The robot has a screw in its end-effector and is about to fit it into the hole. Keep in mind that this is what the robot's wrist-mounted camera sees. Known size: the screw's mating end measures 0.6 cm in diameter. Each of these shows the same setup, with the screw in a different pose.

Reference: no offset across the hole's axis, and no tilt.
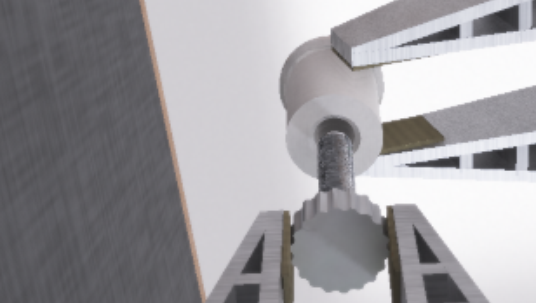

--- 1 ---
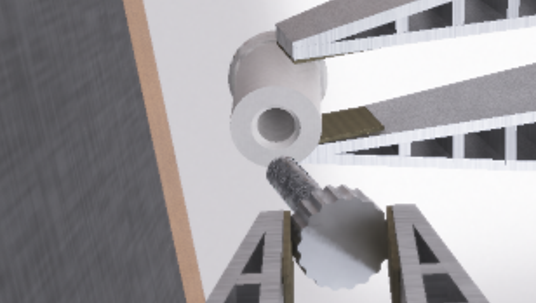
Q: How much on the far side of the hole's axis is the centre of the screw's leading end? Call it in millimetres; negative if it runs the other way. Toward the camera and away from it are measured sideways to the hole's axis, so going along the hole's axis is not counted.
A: -0.5
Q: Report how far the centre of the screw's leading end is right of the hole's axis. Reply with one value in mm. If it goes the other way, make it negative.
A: 1.5
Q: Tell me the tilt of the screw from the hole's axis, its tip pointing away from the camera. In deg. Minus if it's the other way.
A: 10

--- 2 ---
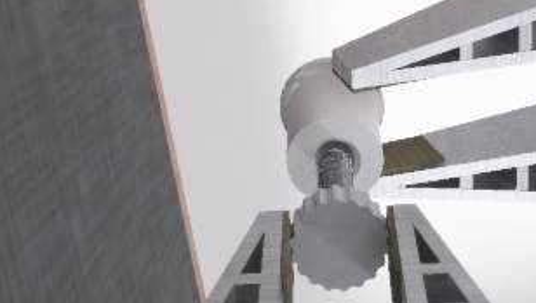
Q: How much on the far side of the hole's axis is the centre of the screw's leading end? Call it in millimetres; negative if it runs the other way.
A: -0.3
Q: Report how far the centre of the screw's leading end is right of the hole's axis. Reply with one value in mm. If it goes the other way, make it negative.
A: -0.1
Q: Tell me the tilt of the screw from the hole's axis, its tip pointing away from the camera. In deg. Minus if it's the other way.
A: 7
